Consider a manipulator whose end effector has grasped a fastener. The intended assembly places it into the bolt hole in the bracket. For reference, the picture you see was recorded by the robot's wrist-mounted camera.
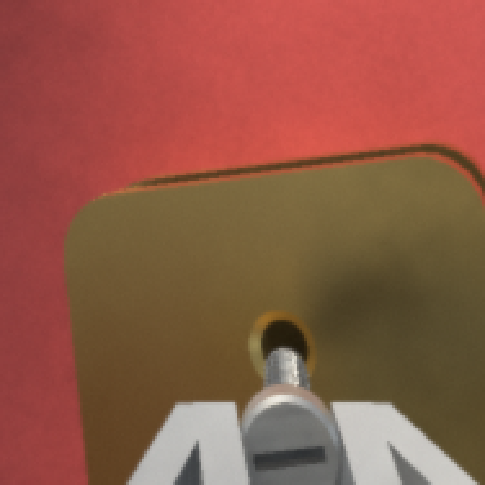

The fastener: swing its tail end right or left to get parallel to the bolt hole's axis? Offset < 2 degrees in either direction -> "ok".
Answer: Left
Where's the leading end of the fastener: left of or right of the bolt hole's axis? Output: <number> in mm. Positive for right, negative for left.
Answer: +2.3
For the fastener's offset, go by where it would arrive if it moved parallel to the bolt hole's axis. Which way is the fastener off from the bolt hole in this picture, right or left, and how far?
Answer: Right, 2.3 mm
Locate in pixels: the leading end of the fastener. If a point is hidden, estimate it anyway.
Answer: (286,373)
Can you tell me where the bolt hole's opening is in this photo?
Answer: (282,349)
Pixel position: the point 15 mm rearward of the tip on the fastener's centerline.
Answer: (288,426)
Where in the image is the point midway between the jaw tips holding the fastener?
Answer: (283,440)
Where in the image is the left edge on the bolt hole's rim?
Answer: (258,347)
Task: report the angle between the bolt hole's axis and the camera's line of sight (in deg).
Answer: 17
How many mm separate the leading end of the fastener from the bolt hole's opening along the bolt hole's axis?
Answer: 10.2 mm
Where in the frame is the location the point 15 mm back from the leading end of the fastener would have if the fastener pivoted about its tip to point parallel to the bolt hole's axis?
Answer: (250,424)
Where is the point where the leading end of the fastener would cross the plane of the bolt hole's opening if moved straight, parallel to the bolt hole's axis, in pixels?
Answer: (305,345)
